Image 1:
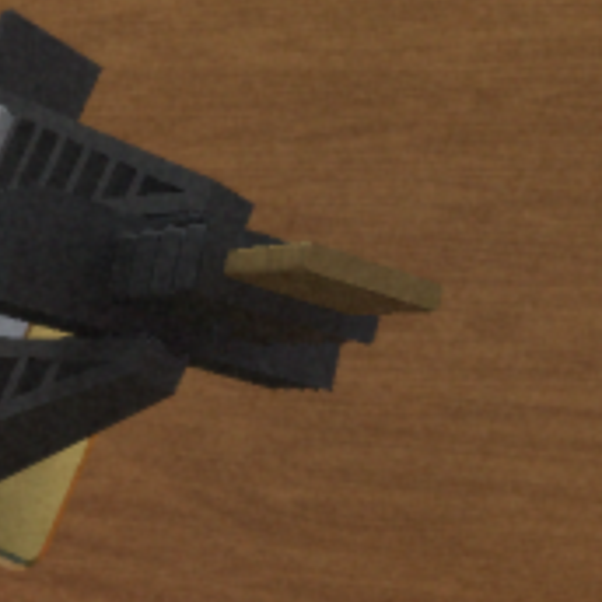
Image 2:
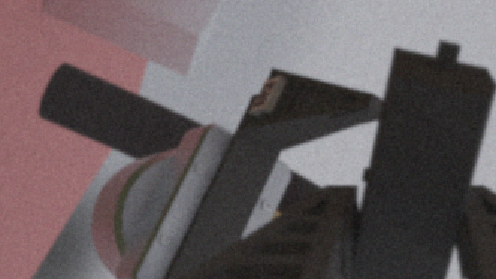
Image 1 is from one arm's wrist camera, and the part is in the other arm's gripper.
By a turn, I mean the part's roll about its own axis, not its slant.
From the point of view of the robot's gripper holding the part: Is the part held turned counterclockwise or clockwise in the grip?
clockwise
